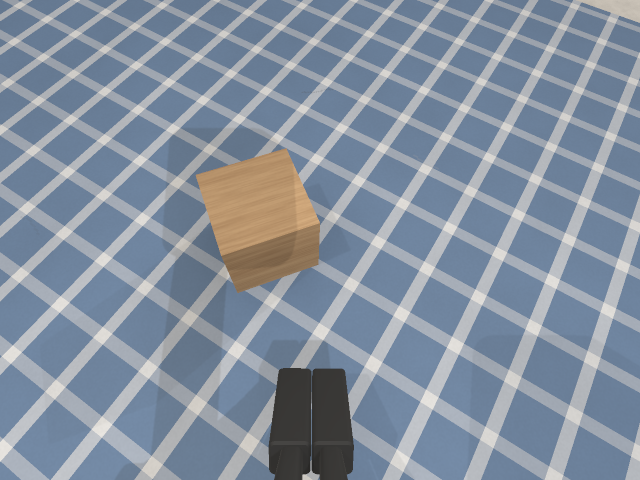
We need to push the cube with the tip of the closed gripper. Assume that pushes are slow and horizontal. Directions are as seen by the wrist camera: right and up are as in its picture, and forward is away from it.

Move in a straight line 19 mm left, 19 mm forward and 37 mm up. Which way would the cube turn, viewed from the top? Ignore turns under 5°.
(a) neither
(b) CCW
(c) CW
c

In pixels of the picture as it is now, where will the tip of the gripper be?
[250, 241]
